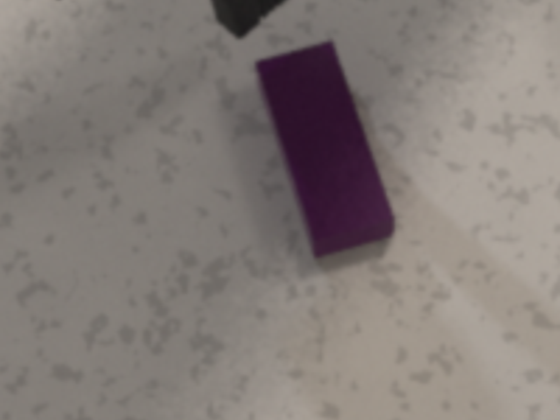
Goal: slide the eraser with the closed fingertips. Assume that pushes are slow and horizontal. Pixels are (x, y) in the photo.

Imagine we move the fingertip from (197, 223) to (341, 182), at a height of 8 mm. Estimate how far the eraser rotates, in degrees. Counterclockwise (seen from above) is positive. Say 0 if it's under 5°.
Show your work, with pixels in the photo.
In the photo, it goes mostly right.
The center of mass is at (323, 147).
The push's line passes below the center of mass.
Pushing right, below the center of mass, turns it counterclockwise.
Answer: 41
